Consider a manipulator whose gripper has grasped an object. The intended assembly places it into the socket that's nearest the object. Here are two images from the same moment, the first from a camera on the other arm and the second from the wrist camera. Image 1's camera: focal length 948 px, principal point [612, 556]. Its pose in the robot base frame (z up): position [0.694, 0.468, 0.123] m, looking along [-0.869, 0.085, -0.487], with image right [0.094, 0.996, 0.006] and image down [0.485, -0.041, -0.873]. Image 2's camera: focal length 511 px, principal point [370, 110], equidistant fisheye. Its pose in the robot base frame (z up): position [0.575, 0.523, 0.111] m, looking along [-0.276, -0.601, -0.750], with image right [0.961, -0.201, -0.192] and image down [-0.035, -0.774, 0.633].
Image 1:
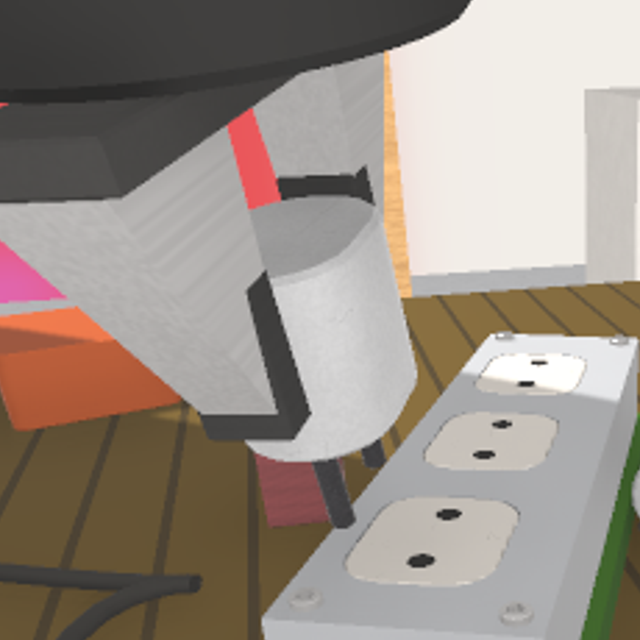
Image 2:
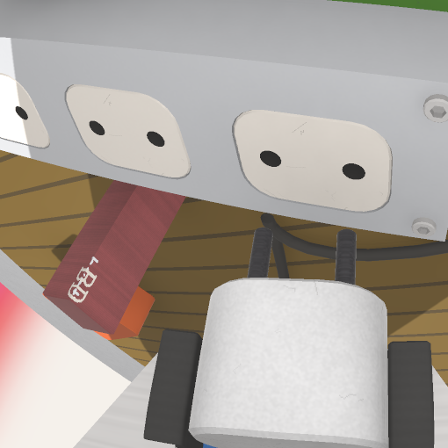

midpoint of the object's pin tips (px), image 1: [360, 492]
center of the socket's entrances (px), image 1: [435, 536]
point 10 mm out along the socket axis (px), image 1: [431, 488]
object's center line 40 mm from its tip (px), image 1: [300, 290]
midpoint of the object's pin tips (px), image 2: [305, 232]
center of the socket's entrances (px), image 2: [311, 165]
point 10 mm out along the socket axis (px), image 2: [298, 199]
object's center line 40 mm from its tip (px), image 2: [290, 404]
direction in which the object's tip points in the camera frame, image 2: [0.00, -0.69, 0.73]
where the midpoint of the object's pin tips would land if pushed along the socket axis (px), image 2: [314, 204]
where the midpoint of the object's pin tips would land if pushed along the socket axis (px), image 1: [366, 531]
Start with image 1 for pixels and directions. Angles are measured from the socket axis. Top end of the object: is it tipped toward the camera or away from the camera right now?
toward
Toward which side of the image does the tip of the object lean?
Right
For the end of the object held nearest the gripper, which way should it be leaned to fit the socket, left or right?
right
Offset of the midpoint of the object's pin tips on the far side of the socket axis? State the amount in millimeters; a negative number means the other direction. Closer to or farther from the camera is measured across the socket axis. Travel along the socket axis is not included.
5
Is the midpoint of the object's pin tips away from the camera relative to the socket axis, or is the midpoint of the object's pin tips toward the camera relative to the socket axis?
away
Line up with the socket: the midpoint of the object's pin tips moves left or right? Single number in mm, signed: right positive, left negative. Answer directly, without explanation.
13
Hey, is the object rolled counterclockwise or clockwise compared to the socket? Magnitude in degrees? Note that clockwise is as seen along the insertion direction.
0°
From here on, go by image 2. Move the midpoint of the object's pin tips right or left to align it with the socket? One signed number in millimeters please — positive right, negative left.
-4
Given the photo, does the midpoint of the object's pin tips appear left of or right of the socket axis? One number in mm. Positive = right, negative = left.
4
